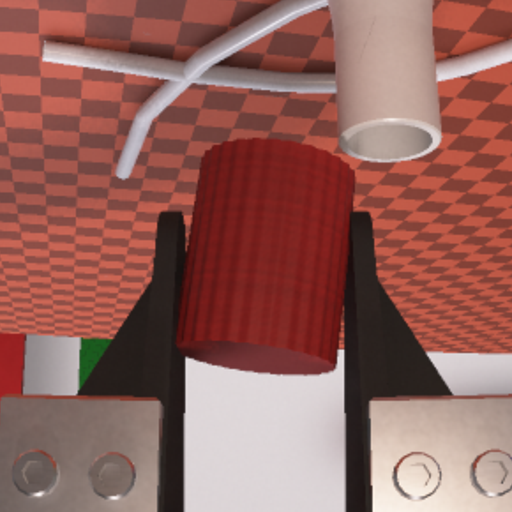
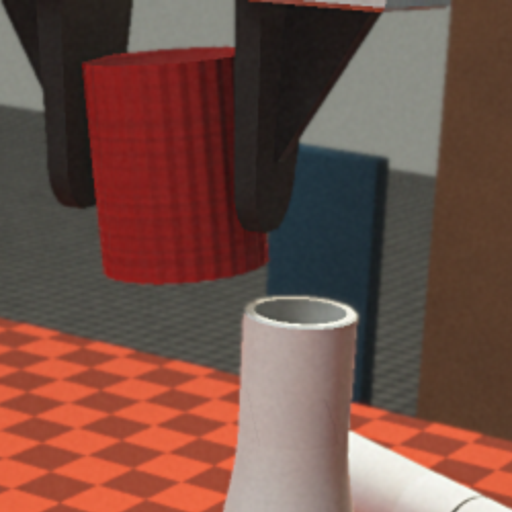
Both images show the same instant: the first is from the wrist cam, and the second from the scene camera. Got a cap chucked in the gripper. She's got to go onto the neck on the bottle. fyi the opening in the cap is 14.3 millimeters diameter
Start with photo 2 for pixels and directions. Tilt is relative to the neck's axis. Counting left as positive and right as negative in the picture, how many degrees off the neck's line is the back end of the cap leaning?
7°
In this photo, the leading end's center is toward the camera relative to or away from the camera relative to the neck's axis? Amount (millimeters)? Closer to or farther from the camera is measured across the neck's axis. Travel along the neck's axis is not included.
4 mm away
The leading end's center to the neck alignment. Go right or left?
Right
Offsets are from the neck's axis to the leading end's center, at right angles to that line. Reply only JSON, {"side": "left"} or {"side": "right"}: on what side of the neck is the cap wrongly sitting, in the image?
{"side": "left"}
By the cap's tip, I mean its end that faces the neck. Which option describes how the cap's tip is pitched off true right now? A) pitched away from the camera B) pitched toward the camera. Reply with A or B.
B
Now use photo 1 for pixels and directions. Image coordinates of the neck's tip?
(390, 142)
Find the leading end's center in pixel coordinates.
(278, 170)
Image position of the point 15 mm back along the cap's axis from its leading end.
(263, 284)
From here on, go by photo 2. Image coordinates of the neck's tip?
(300, 311)
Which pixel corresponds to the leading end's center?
(186, 265)
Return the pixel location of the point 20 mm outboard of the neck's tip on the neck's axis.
(310, 140)
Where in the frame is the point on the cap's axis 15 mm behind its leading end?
(175, 138)
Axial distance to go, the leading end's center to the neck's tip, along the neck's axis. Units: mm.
4 mm
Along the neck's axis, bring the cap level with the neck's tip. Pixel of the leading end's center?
(185, 295)
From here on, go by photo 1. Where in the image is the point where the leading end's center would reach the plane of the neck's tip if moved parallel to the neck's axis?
(278, 144)
